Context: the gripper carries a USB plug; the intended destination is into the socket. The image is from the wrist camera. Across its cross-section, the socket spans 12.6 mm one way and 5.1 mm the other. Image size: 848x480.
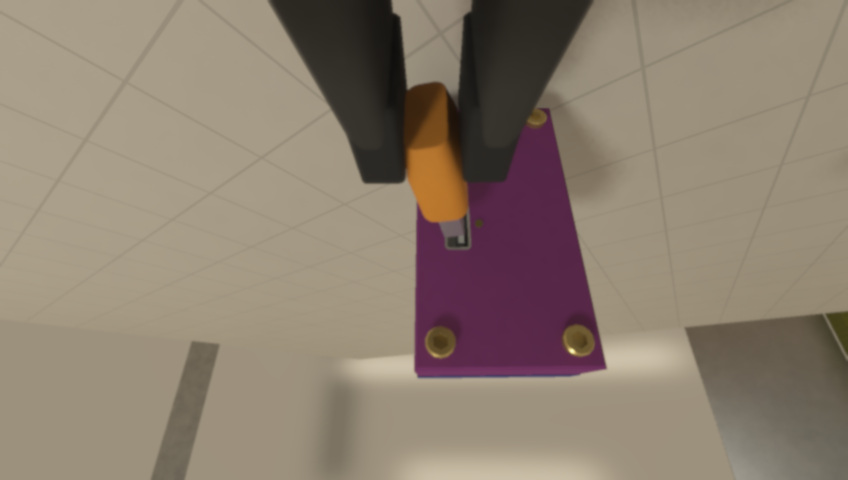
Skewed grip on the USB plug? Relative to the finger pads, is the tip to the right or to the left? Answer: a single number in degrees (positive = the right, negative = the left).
11
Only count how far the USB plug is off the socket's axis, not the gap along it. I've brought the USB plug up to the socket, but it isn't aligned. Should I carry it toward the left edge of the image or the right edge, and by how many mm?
The right edge, 1.1 mm
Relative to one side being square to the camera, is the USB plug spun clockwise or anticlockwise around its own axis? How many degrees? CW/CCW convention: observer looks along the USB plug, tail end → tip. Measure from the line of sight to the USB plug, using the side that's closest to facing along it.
Clockwise, 12°
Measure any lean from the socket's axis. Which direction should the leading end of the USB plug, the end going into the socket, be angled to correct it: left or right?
left
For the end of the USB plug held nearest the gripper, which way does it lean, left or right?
left
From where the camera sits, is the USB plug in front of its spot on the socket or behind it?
in front
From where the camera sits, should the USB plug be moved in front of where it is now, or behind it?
behind
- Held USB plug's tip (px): (453, 213)
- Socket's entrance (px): (457, 224)
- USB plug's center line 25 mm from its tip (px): (431, 135)
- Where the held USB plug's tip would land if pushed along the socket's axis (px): (452, 226)
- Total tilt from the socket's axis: 11°
